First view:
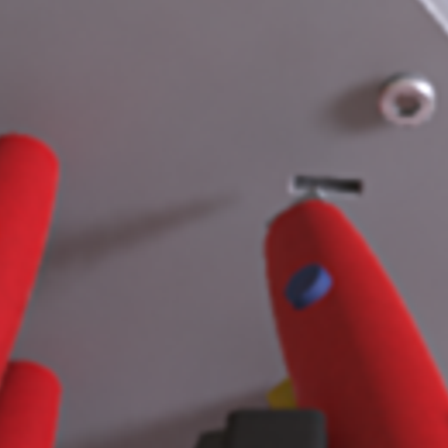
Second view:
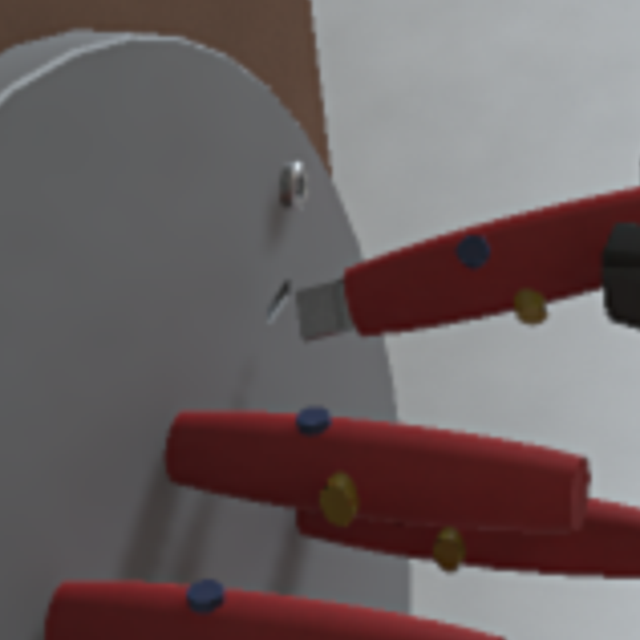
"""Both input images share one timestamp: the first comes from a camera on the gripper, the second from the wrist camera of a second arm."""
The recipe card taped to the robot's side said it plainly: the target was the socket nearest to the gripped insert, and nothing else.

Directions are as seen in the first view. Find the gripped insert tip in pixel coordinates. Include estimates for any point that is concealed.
[293, 207]
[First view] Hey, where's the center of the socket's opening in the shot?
[326, 186]
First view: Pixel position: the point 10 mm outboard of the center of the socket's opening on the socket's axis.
[321, 258]
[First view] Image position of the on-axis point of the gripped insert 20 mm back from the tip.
[339, 319]
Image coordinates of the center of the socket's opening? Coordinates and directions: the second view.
[278, 301]
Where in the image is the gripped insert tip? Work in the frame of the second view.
[299, 316]
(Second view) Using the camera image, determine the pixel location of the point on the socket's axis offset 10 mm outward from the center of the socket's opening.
[362, 310]
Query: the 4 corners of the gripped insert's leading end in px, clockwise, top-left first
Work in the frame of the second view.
[294, 291], [297, 294], [304, 342], [301, 339]
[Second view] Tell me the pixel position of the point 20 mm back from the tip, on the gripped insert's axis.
[469, 274]
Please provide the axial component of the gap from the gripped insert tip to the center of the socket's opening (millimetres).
4
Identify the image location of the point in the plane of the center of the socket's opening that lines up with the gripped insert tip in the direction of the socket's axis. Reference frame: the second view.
[269, 313]
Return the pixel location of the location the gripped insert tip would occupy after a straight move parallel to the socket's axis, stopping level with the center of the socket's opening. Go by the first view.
[295, 182]
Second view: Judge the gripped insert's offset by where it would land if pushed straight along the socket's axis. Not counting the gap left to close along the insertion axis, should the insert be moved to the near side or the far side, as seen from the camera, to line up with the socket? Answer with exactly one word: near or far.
far
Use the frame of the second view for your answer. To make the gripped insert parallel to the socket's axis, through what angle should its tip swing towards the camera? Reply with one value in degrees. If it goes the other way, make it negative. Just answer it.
-5
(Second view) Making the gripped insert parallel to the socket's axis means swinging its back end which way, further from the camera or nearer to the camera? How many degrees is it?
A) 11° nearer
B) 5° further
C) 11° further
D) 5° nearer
D
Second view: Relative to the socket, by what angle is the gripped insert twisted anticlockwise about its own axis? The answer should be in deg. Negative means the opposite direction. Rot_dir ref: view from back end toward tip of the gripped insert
+37
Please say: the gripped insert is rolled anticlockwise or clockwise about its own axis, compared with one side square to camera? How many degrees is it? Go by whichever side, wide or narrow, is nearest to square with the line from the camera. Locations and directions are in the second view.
Hard to tell from this view: somewhere between 51° clockwise and 15° clockwise. A closer look or another angle would help.
